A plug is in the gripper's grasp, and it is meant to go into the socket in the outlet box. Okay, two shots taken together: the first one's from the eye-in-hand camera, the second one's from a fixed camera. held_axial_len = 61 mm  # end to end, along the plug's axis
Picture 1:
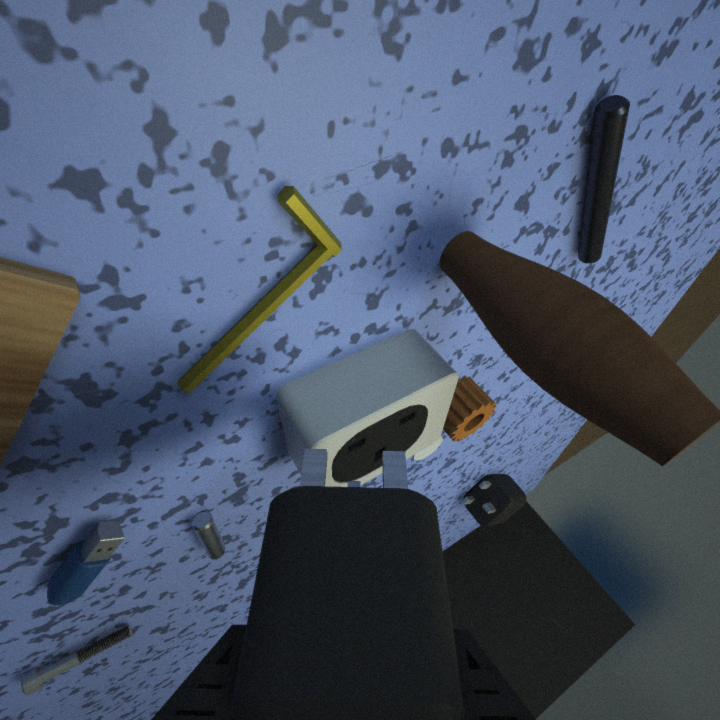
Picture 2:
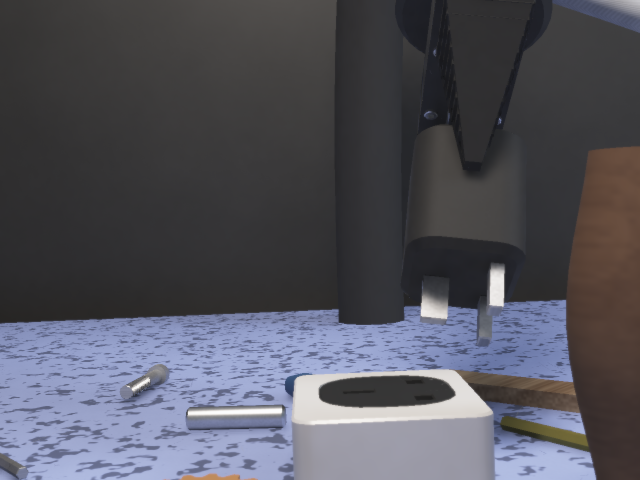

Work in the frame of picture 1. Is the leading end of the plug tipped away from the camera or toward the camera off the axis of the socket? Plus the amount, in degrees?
away, 21°
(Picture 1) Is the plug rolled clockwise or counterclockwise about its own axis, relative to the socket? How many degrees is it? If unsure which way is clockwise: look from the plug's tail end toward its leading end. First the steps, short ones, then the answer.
Across its leading end, its midline runs from x=307, y=472 to x=401, y=474
Matched to the socket, that would run from x=307, y=473 to x=401, y=472
So it's rolled about 3° clockwise
Final answer: clockwise, 3°
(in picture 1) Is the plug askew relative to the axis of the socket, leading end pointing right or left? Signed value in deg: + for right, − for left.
27
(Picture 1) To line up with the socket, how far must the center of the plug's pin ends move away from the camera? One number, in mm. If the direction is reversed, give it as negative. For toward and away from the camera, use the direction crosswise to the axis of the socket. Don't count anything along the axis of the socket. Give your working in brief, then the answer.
Picture 1: leading end at x=354, y=473, socket at x=381, y=445
Picture 2: leading end at x=457, y=324, socket at x=385, y=390
Let g be the gap along the axis, d the offset away from picture 1's camera, and s the offset to the right in picture 1
s ≈ -12.7 mm
In picture 1 it looks 1.9 mm out along the axis: 0.92 g + 0.39 d + 0.02 s = 1.9
In picture 2 it looks 22.8 mm across the axis (right is positive): -0.93 d + 0.38 s = 22.8
Solving: g = 14.9 mm, d = -29.7 mm
Final answer: 29.7
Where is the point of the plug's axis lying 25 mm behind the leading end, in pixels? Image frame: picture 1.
x=352, y=555
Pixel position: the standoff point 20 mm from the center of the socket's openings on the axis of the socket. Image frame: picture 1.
x=412, y=488
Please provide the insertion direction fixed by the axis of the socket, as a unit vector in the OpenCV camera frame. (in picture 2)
[0.04, 1.00, 0.03]
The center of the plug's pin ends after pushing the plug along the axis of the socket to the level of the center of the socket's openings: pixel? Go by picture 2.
x=459, y=372
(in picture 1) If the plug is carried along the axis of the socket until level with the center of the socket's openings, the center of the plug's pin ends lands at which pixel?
x=330, y=436
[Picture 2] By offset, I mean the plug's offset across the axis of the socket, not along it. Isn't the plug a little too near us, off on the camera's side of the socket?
No
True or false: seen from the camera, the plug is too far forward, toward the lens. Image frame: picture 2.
False
